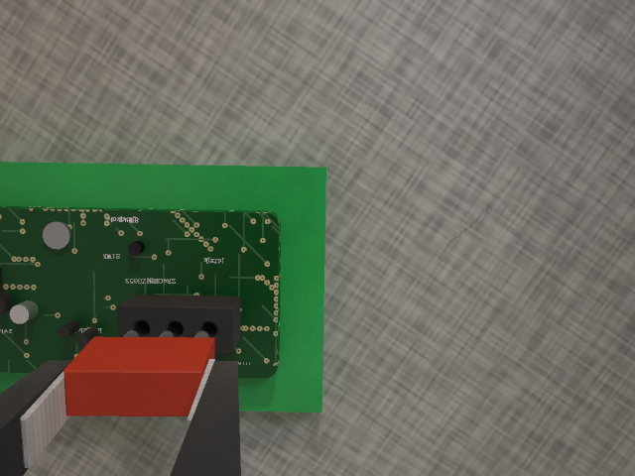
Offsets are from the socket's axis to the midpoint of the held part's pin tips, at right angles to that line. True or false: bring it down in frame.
False

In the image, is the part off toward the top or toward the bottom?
Bottom

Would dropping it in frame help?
No

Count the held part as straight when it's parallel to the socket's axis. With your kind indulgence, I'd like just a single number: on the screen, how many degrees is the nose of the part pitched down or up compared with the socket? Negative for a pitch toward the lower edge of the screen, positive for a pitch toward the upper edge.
+5°

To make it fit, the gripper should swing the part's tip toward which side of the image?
Right

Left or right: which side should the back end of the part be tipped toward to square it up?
Left

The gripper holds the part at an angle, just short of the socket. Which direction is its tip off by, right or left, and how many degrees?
Left, 3 degrees

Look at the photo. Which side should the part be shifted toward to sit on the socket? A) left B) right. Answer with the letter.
B

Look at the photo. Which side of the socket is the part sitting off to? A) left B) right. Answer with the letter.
A

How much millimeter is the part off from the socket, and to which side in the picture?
0.7 mm to the left
